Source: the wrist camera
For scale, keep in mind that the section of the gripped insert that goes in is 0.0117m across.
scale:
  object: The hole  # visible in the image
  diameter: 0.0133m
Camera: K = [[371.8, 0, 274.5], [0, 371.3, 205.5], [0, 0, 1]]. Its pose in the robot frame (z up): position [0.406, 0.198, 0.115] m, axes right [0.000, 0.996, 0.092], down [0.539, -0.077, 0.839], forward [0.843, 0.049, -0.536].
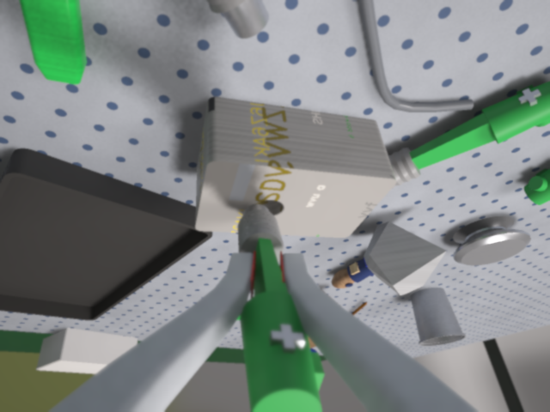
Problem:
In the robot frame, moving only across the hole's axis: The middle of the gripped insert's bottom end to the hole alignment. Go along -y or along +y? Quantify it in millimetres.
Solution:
+y, 5.1 mm

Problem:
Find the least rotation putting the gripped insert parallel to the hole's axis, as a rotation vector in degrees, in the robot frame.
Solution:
[2, 34, 0]

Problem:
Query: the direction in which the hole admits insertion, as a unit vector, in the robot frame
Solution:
[0.00, 0.00, -1.00]

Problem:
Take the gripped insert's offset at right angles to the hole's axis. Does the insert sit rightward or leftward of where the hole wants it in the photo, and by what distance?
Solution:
Leftward, 5.1 mm

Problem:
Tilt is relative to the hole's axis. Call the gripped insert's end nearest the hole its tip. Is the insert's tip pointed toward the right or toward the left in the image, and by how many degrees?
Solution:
Toward the left, 2°

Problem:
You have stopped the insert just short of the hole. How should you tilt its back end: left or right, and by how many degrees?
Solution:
Left, 2°

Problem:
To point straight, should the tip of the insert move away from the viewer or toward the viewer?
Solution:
toward

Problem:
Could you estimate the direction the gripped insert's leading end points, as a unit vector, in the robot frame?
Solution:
[0.56, -0.03, -0.83]
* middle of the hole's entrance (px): (267, 209)
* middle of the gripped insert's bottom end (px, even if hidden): (256, 216)
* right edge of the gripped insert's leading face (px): (269, 215)
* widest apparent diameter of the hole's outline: 32 px
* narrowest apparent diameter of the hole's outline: 17 px
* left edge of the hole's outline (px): (252, 210)
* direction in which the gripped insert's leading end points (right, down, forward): [-0.11, -0.39, 0.91]
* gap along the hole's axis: 3.3 mm
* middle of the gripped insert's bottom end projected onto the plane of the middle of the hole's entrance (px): (255, 209)
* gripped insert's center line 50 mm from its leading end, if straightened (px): (265, 341)
